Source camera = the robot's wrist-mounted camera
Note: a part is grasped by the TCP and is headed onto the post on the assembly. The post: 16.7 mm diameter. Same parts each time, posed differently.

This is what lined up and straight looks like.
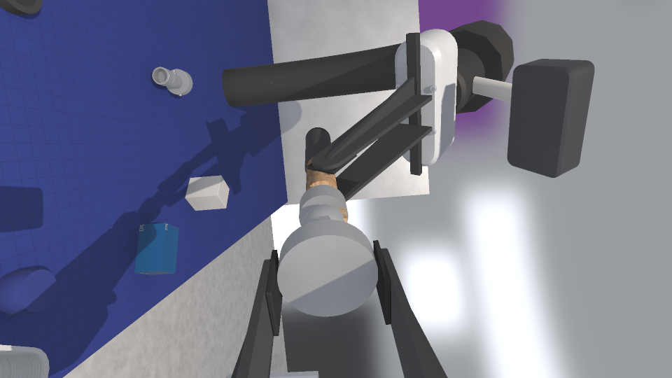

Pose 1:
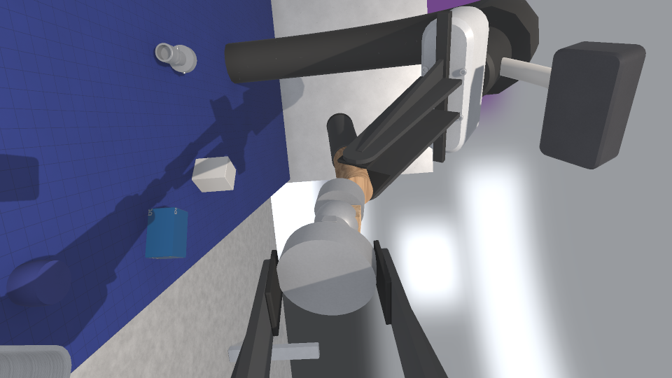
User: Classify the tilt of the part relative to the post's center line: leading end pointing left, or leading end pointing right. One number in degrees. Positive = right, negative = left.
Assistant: +10.7

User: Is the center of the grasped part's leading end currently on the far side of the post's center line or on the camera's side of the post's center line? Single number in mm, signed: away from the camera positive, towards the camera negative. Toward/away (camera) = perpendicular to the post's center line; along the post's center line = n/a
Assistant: +0.6
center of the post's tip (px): (355, 192)
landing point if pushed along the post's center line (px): (341, 196)

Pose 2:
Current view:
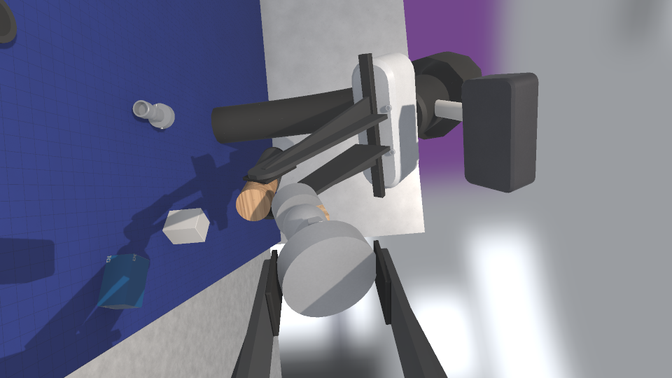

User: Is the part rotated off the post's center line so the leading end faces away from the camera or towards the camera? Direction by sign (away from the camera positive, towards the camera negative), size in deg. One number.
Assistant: -4.1

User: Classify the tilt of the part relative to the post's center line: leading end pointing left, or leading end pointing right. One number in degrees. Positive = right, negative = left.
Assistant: -18.3

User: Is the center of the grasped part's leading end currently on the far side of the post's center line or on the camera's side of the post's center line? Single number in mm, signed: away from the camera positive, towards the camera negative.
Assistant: -8.8
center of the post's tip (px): (253, 205)
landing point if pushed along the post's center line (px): (295, 200)

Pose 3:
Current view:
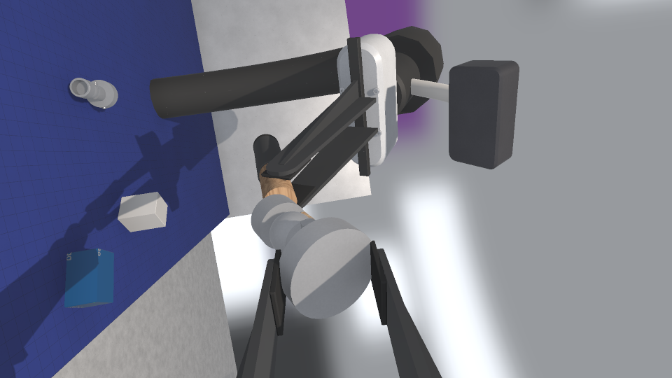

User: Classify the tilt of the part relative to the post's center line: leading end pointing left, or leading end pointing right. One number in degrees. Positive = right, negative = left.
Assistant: -18.2

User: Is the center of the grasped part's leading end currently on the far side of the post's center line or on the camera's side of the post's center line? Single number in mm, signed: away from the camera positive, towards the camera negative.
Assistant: +0.6
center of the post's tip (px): (280, 202)
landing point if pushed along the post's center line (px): (271, 205)

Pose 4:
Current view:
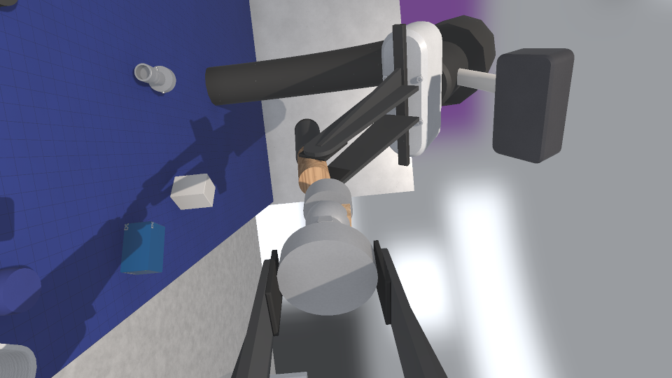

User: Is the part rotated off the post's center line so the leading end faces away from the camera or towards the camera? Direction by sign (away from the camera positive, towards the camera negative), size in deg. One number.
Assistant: -4.1

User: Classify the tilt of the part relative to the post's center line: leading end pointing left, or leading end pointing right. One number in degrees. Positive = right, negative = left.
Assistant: +6.3

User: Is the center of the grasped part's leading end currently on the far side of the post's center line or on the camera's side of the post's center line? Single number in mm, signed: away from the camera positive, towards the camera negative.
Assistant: +2.7
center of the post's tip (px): (314, 182)
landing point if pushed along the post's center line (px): (325, 185)

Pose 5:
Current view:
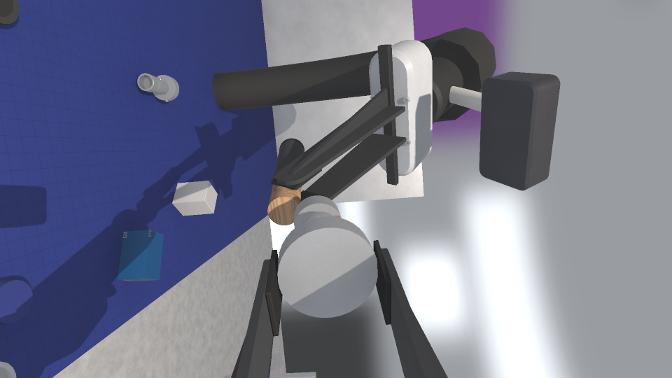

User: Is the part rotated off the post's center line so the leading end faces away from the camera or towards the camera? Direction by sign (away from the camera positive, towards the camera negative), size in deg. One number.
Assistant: +8.1

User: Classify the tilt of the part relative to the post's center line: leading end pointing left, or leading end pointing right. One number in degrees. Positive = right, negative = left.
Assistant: -2.8

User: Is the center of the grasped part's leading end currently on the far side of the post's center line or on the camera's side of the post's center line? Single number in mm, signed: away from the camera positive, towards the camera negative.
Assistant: -2.8
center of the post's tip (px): (283, 211)
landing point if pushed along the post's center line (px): (316, 208)

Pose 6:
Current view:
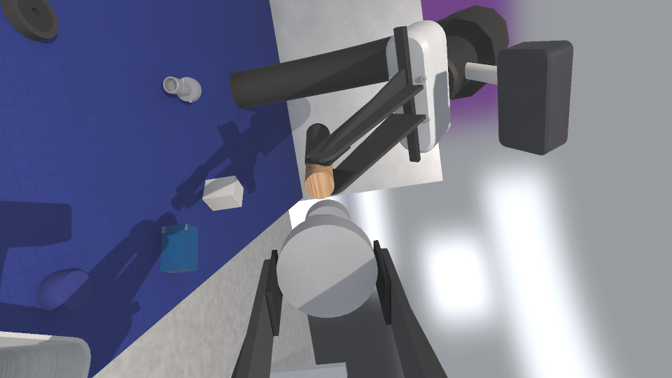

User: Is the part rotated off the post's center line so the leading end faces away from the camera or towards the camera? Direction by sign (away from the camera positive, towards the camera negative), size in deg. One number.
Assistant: +11.7

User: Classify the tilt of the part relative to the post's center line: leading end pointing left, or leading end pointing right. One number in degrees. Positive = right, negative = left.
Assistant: +1.7

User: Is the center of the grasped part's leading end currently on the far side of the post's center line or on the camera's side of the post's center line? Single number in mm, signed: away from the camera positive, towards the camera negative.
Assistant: +5.5
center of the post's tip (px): (319, 186)
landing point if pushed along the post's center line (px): (326, 194)

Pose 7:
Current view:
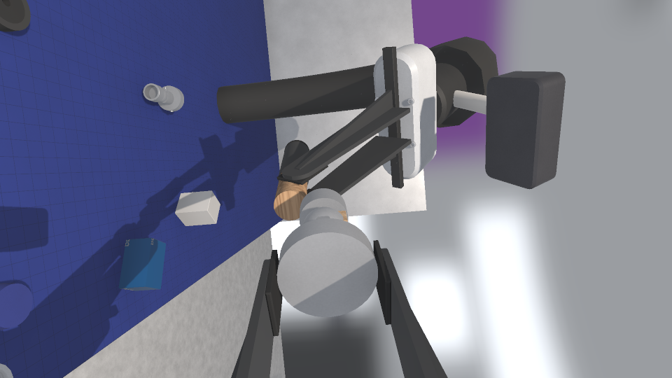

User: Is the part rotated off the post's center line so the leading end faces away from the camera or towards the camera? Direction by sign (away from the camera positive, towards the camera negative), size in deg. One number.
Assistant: 0.0

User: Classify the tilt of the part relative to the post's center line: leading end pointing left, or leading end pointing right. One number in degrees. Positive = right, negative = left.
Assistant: 0.0

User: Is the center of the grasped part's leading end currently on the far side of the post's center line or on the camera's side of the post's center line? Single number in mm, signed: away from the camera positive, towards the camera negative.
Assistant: -2.5
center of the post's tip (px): (290, 205)
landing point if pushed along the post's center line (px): (322, 202)
